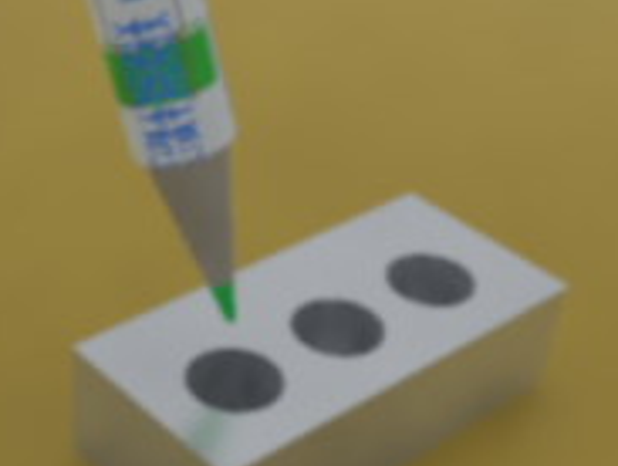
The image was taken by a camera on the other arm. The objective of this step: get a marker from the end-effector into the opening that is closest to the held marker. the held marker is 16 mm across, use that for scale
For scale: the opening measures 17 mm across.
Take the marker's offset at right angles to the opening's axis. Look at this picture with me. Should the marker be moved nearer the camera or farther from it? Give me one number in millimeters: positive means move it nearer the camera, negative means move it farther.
+3.2 mm

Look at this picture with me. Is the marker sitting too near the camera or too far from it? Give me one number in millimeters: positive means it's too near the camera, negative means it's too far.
-3.2 mm

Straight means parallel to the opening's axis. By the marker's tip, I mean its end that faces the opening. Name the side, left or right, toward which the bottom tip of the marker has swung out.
right

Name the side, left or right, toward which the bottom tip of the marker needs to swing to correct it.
left

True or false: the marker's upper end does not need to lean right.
false

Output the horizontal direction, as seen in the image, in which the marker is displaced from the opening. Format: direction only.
left

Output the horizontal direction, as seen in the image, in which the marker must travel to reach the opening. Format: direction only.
right

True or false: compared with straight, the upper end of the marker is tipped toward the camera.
False

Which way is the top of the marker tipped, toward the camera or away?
away

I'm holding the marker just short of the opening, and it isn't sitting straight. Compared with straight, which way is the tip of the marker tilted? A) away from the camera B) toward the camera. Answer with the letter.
B
